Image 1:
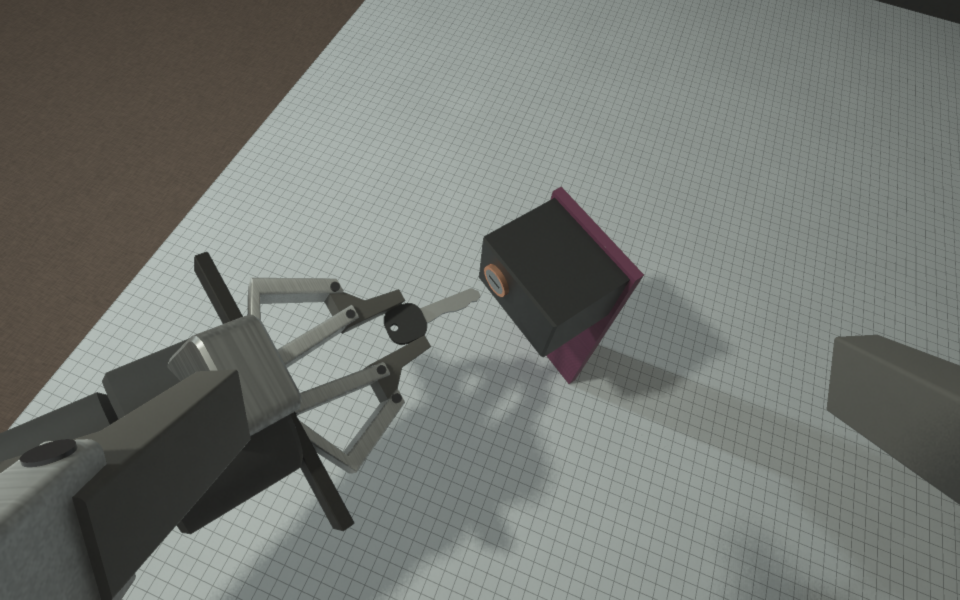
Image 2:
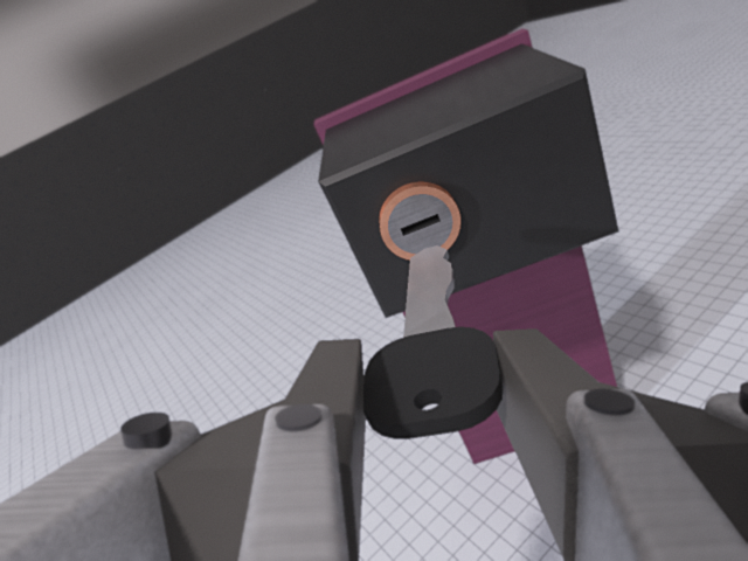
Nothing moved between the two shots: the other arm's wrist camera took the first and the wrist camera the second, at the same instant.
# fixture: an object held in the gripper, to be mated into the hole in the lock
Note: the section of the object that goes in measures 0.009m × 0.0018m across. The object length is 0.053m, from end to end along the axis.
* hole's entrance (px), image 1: (494, 281)
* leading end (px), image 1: (479, 293)
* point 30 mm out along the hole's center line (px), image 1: (447, 309)
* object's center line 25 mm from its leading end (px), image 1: (436, 311)
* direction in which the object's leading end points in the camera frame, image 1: [0.88, -0.36, 0.31]
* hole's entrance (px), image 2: (420, 224)
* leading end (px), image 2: (432, 250)
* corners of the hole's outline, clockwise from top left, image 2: (399, 228), (437, 213), (440, 221), (403, 236)
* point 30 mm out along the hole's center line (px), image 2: (439, 291)
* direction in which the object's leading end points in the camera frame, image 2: [0.10, -0.49, 0.87]
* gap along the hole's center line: 10 mm
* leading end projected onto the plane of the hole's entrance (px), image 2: (426, 231)
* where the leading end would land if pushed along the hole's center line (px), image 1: (494, 284)

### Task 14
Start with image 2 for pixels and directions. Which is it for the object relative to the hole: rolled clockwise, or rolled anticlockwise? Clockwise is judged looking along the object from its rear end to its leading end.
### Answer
clockwise

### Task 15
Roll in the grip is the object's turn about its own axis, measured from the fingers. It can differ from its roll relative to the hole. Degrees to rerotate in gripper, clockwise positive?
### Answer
+14°

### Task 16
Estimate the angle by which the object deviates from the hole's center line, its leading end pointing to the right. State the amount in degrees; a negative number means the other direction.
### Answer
8

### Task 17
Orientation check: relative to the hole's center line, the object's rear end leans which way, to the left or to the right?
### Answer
left

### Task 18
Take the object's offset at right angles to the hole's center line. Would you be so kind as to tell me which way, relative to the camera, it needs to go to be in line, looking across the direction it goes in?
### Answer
Toward the camera

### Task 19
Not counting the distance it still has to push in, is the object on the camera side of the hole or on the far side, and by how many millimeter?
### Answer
On the far side, 2 mm.

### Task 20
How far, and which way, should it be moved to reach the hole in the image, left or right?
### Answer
1 mm left

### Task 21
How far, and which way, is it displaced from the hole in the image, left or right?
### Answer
1 mm right

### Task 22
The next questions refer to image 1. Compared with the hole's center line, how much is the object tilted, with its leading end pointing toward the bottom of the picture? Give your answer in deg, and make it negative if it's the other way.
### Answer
8

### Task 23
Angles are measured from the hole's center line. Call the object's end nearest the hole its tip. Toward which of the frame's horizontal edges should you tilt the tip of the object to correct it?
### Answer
Toward the top edge
